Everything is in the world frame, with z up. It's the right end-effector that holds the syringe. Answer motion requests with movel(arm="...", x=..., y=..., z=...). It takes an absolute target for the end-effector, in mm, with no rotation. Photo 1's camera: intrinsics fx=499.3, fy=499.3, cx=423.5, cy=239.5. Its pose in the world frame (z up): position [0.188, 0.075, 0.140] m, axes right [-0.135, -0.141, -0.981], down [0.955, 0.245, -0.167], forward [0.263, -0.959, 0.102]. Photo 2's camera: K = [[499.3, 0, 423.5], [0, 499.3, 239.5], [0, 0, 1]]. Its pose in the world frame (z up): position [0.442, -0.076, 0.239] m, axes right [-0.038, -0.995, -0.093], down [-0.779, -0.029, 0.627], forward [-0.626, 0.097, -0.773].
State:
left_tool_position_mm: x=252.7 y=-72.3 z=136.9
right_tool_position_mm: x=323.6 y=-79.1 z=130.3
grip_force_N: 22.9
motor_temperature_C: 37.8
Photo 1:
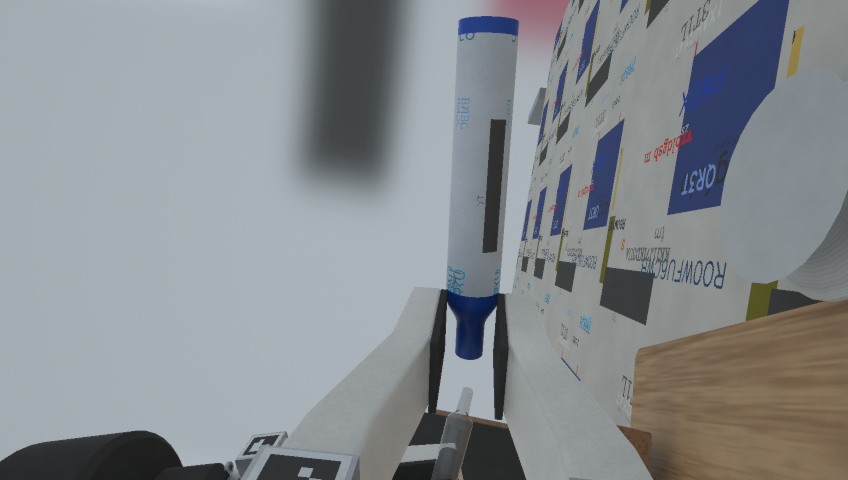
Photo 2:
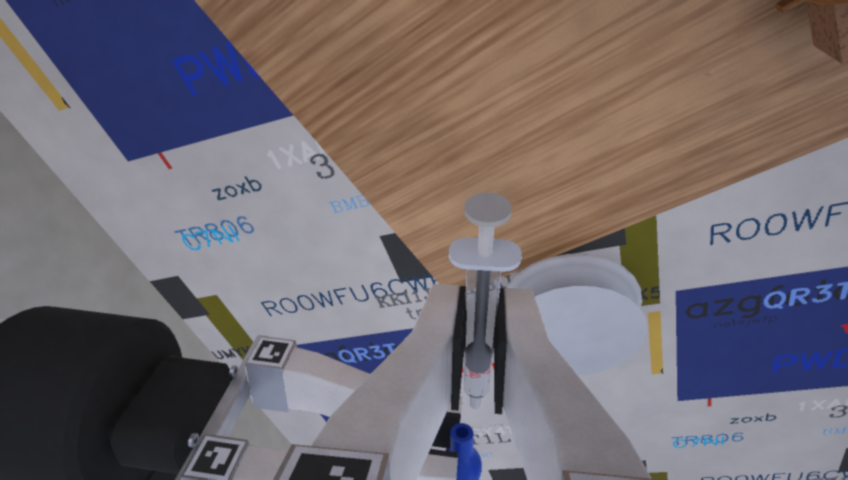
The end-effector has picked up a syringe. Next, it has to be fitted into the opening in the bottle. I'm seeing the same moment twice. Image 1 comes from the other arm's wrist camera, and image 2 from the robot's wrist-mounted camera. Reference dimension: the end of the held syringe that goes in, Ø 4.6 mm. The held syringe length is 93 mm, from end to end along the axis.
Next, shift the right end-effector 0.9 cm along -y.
movel(arm="right", x=323.6, y=-88.1, z=130.3)
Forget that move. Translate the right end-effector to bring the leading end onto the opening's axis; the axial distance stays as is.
movel(arm="right", x=323.6, y=-74.6, z=130.7)
